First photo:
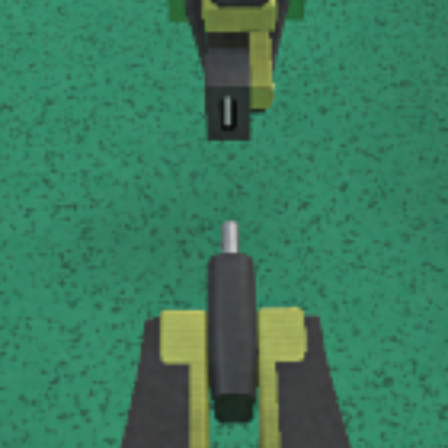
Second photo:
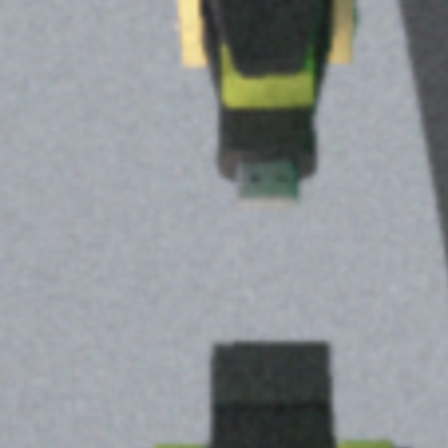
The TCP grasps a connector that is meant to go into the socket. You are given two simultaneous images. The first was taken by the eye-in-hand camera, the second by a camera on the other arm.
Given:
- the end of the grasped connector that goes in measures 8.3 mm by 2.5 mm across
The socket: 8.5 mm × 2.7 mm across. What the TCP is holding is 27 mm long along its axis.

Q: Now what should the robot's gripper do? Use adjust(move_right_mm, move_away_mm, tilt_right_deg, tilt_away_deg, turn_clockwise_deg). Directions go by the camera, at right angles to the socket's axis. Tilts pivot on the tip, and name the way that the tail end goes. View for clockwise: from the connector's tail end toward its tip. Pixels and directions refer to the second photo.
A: adjust(0.0, 0.0, 0, 0, 0)

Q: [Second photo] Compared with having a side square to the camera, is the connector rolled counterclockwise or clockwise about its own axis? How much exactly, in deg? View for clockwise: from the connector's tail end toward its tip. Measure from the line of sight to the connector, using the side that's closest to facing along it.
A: 0°
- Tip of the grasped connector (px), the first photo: (230, 236)
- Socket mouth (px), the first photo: (228, 114)
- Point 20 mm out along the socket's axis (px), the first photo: (229, 213)
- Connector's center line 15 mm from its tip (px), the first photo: (232, 327)
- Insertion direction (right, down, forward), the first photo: [-0.04, -0.66, 0.75]
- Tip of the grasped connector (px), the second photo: (268, 204)
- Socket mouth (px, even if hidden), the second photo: (271, 359)
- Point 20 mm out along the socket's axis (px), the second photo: (268, 229)
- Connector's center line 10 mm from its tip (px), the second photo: (267, 151)
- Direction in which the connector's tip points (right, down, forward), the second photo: [0.02, 0.66, -0.75]
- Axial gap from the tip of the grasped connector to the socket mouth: 24.2 mm
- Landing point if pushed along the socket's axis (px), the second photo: (271, 359)
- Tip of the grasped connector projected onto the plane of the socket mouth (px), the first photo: (228, 114)

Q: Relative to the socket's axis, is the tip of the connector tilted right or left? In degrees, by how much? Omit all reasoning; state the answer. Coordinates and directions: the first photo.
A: 0°

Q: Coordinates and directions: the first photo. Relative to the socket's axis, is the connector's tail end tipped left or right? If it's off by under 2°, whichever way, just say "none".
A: none
